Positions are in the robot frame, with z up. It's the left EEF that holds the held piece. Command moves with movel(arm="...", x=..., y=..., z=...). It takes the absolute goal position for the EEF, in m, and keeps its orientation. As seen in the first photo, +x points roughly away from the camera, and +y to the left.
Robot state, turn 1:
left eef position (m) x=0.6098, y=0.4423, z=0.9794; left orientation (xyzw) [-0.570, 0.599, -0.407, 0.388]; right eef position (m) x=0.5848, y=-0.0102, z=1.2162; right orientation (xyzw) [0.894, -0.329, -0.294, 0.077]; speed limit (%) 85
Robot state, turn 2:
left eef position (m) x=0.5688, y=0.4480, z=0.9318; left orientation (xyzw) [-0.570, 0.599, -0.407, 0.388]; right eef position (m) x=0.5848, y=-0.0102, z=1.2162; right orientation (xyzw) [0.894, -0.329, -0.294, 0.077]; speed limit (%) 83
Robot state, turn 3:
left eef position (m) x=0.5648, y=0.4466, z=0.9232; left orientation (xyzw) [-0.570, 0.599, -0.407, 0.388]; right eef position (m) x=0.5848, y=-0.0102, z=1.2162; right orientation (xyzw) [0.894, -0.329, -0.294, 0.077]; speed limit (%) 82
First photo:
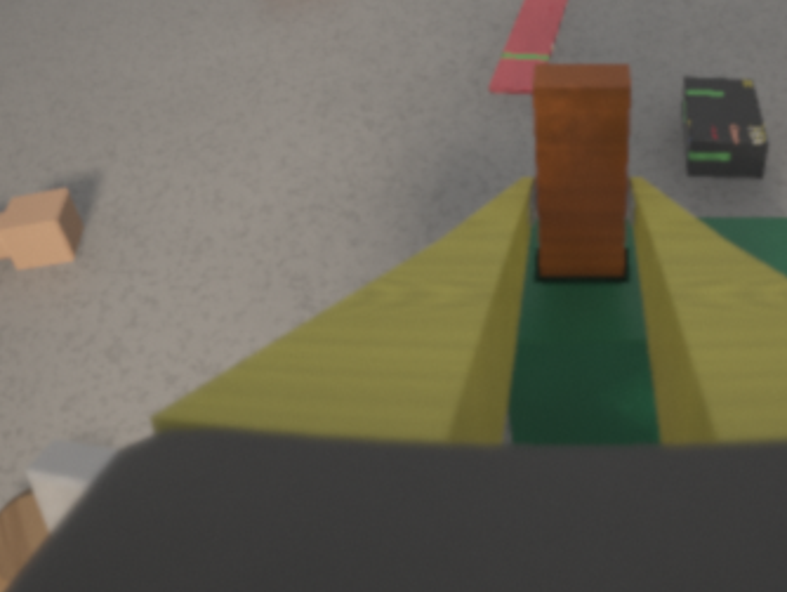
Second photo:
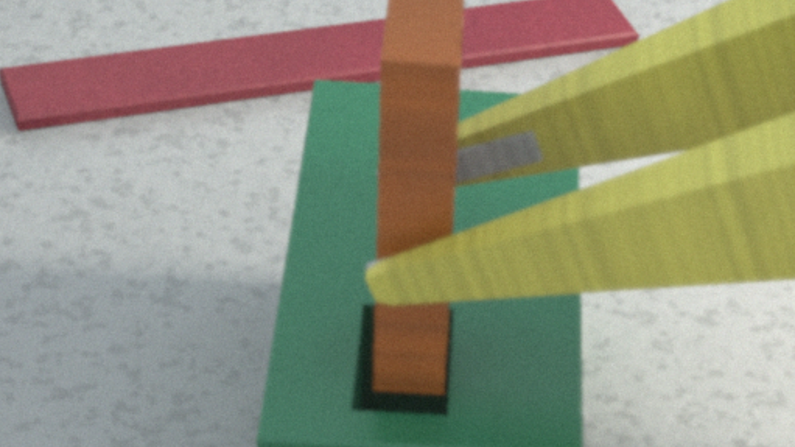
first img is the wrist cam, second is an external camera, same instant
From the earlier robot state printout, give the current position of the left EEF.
x=0.5648, y=0.4466, z=0.9232

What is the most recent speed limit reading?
82%

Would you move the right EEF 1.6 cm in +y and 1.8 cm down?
movel(arm="right", x=0.5848, y=0.0058, z=1.1982)

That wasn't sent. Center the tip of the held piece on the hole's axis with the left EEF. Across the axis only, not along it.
movel(arm="left", x=0.5658, y=0.4465, z=0.9232)
